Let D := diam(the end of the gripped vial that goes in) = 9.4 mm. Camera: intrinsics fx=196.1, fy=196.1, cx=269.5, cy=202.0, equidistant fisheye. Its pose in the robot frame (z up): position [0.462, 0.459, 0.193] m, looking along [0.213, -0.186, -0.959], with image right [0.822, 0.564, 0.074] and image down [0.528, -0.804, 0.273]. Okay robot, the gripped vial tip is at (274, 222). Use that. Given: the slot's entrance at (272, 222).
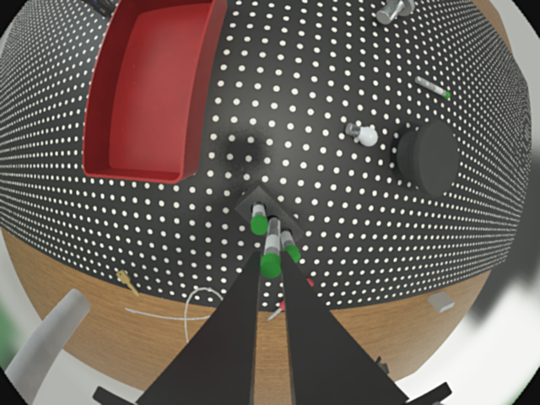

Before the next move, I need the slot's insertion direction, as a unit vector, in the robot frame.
[0.00, 0.00, -1.00]

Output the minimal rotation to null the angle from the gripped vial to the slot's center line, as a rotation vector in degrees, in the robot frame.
[-4, 6, 0]

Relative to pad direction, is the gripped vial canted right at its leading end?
Yes

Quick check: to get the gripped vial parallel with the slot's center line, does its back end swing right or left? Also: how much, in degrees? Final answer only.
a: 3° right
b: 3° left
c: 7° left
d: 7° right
d

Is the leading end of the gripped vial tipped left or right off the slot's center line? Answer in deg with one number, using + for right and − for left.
7

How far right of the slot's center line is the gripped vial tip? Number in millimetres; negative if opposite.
2

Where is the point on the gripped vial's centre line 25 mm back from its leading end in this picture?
(273, 234)

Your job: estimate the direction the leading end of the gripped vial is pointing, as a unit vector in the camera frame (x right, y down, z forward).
[0.05, -0.27, 0.96]

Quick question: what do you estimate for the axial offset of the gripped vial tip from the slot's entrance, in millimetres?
1 mm

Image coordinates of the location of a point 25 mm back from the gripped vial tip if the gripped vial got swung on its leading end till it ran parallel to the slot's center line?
(277, 234)

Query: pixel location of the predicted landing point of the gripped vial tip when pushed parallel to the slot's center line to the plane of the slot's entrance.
(274, 222)
